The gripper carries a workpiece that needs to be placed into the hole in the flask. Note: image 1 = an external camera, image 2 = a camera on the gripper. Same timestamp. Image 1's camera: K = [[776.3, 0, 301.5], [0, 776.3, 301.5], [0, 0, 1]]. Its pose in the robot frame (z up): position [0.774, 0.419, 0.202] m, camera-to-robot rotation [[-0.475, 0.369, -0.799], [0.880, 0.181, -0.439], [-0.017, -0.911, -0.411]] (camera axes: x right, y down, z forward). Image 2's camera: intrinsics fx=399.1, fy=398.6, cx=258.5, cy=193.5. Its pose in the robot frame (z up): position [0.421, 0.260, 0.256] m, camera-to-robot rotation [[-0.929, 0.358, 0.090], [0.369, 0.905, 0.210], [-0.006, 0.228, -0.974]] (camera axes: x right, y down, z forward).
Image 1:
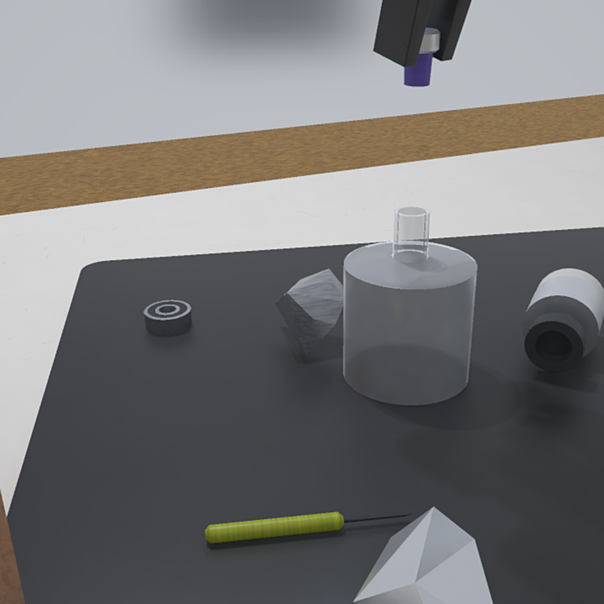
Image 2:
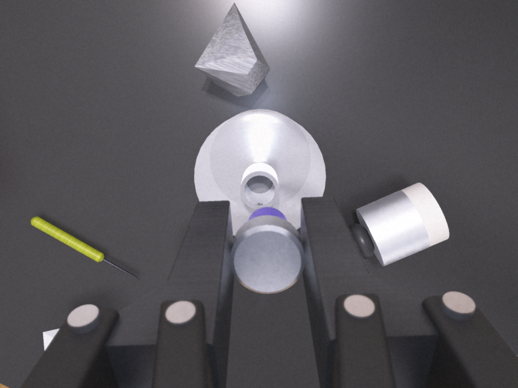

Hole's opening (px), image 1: (412, 211)
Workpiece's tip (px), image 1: (416, 84)
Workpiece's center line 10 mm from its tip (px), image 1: (418, 61)
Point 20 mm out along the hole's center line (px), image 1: (413, 170)
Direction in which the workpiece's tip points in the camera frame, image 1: [0.00, 0.89, 0.45]
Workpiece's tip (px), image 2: (267, 226)
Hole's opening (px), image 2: (259, 190)
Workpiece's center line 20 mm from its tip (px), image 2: (267, 255)
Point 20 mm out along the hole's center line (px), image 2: (259, 202)
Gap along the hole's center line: 58.5 mm
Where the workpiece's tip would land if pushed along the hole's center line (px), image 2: (265, 184)
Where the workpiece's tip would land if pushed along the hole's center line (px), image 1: (411, 208)

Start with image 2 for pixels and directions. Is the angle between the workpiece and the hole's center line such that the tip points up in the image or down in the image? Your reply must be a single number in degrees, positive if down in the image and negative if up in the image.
-3

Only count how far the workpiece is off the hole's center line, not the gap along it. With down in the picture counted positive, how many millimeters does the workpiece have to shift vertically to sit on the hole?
2.7 mm

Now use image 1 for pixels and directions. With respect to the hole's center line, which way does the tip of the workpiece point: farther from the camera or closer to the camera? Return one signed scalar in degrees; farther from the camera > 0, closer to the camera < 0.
2
